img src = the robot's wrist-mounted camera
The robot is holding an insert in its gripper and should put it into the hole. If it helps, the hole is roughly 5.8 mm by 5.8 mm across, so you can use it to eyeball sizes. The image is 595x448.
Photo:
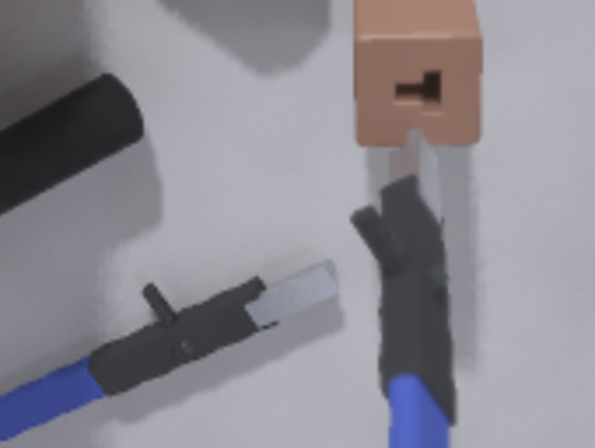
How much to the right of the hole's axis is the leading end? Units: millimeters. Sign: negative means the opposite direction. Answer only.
-1.7

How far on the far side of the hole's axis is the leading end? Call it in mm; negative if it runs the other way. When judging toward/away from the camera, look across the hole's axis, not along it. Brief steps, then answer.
Leading end at (409, 148), hole at (418, 92)
Gap along the axis ≈ 0.2 mm
Pushed straight in, it lands at (409, 148)
Its miss has a component of 54.3 px further from the camera
Scale that way ≈ 6.79 px/mm
Offset = 54.3 / 6.79 = 8.0 mm
Final answer: 8.0

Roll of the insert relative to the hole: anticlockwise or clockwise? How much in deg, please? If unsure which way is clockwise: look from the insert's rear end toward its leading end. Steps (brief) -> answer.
Across its leading end, its midline runs from (392, 157) to (427, 140)
Matched to the hole, that would run from (390, 149) to (429, 148)
So it's rolled about 28° anticlockwise
Final answer: 28° anticlockwise

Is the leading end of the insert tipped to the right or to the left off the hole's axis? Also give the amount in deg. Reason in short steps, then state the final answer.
Leading end at (409, 148)
30 mm back along its center line: (415, 301)
If it were straight, that would be at (422, 302)
The difference has a component of 7.1 px to the left
At about 9.5 px/mm, that's 7.1 / 9.5 = 0.7 mm
Its rear end leans asin(0.7 / 30) = 1° that way, so its leading end points to the right
Final answer: 1° right
